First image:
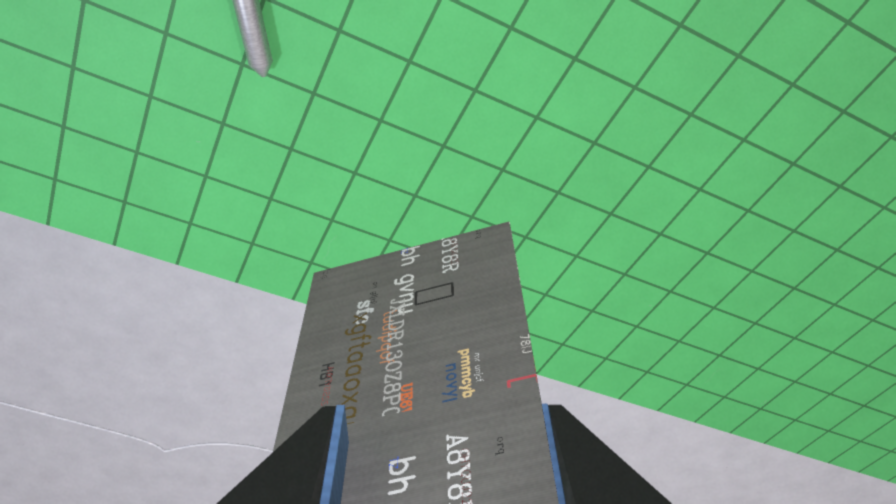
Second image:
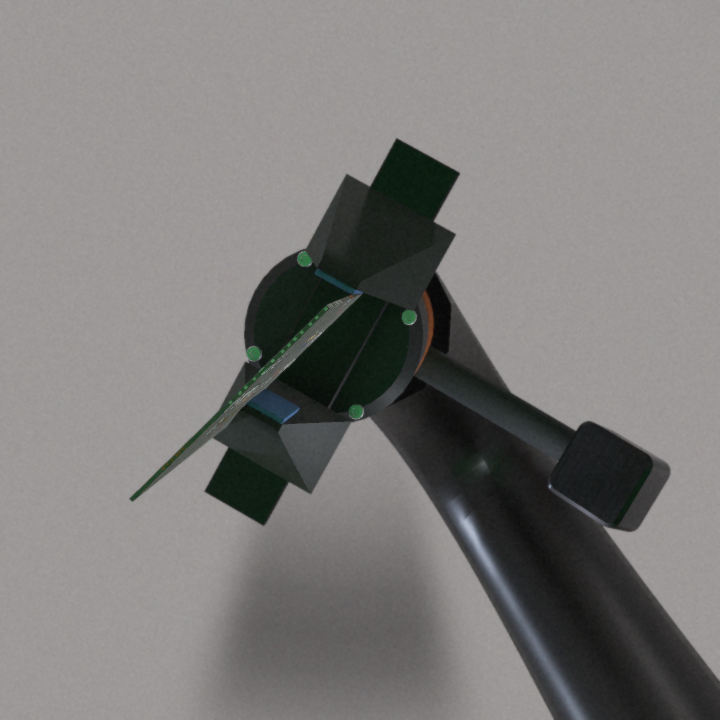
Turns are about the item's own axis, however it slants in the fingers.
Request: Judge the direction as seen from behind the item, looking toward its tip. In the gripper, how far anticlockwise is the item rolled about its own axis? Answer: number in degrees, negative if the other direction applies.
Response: 17
